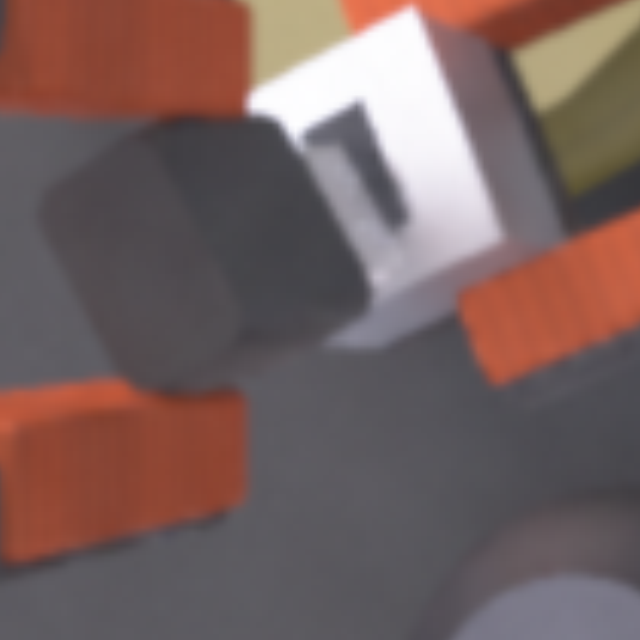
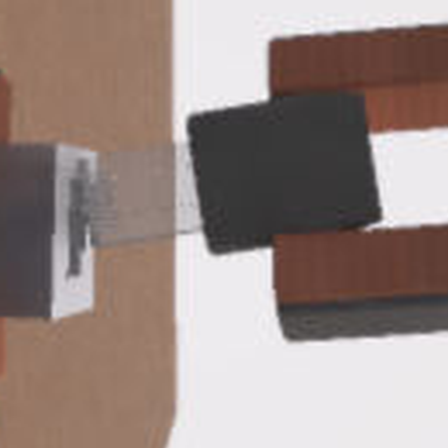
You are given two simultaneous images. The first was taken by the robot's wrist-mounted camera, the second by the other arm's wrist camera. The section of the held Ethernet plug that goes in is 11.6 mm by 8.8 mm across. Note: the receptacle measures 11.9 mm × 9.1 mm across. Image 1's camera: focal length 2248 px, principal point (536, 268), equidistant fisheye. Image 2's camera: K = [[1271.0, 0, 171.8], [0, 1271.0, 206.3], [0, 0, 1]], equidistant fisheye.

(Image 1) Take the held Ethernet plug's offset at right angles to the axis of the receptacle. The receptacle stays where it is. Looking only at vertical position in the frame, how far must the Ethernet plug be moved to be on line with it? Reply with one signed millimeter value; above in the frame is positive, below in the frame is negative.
+4 mm
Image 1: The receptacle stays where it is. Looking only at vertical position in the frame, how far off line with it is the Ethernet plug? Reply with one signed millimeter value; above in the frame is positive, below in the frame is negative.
-4 mm
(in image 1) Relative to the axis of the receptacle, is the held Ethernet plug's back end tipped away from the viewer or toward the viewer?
toward
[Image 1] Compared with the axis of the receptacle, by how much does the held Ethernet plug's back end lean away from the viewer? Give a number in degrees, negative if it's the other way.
-6
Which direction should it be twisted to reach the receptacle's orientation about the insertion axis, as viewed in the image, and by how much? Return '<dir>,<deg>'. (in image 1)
clockwise,5
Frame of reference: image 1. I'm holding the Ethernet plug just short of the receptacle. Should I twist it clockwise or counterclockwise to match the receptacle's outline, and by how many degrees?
Clockwise, 5 degrees.
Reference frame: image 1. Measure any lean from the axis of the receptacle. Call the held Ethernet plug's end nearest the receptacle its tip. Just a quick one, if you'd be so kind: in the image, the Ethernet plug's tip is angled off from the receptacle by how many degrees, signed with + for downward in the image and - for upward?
-9°
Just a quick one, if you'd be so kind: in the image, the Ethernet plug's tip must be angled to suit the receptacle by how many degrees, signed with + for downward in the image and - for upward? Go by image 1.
+9°
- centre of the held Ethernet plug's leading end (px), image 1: (343, 223)
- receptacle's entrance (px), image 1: (353, 175)
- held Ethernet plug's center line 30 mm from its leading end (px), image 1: (184, 256)
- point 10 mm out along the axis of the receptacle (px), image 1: (298, 161)
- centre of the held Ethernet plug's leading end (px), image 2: (88, 202)
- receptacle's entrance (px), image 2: (75, 231)
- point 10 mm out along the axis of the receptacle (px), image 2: (151, 233)
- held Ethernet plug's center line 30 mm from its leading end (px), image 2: (317, 165)
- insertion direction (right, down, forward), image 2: [-0.98, -0.03, 0.17]
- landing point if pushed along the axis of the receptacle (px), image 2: (79, 202)
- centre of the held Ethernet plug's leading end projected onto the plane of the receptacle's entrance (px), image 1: (349, 224)
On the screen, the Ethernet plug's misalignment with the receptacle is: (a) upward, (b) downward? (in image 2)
(a) upward
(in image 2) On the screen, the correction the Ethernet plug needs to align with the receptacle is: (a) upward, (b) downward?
(b) downward
